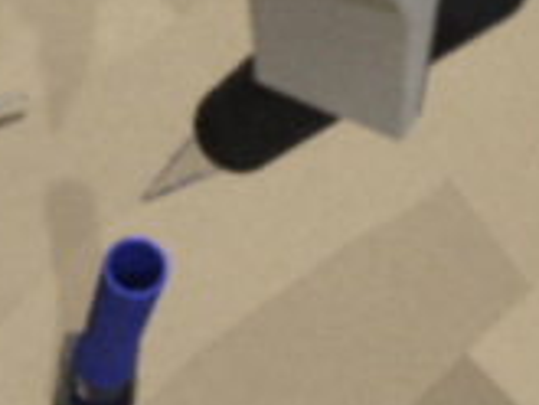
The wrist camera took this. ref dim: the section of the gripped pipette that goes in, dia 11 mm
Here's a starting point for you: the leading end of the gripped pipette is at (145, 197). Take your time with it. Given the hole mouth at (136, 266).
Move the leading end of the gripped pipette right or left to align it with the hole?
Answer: Right
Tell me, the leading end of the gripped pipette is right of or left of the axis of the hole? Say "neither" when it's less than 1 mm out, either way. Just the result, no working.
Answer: Left
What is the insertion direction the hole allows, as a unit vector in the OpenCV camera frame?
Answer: [-0.24, 0.47, 0.85]
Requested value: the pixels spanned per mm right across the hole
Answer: 4.5
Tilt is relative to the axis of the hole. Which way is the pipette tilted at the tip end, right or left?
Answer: Left
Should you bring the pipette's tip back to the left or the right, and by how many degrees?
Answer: The right, 11°
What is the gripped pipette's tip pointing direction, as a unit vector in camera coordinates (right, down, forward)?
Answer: [-0.36, 0.24, 0.90]
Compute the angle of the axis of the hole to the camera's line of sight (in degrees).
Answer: 23
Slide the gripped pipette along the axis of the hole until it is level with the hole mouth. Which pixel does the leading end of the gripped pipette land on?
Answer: (124, 259)
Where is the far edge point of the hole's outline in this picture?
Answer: (144, 242)
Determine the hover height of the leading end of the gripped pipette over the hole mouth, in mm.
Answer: 33
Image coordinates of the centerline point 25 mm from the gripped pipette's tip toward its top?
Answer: (181, 170)
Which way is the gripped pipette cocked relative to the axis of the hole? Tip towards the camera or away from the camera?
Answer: Away
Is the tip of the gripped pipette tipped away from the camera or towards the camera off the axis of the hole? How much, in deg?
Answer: 11° away
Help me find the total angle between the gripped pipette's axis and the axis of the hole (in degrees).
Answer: 15
